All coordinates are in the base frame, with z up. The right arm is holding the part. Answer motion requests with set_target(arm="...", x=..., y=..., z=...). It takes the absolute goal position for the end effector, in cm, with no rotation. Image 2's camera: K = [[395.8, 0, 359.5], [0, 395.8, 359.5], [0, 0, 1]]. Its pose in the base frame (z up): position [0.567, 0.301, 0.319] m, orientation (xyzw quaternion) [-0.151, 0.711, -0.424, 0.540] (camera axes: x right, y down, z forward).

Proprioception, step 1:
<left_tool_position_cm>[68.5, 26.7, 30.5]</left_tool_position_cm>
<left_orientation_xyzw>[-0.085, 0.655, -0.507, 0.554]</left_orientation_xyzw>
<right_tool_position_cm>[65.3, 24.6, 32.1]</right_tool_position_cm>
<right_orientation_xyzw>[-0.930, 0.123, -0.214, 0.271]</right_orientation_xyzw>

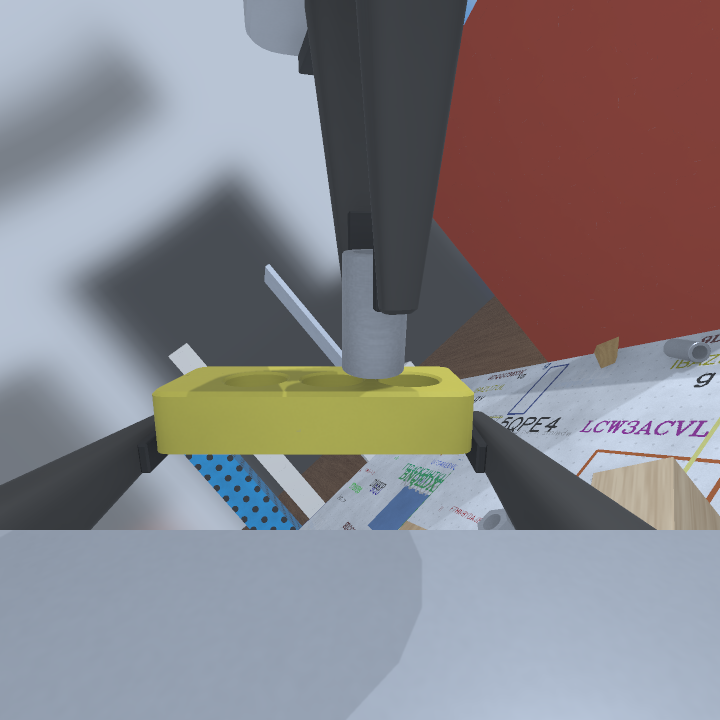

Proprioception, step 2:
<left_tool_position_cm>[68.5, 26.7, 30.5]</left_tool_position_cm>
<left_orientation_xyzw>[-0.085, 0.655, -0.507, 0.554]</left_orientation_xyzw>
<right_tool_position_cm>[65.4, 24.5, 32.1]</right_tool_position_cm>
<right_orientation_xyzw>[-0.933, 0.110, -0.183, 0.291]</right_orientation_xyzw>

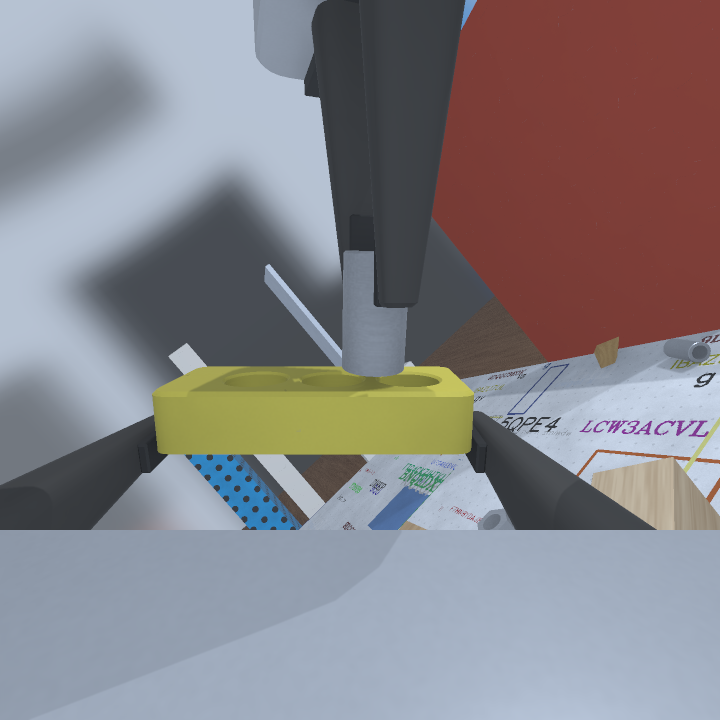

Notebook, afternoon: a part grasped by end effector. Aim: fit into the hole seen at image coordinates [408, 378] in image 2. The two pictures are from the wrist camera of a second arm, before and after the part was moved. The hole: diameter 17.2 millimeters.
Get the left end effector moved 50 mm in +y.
set_target(arm="left", x=68.5, y=31.7, z=30.5)
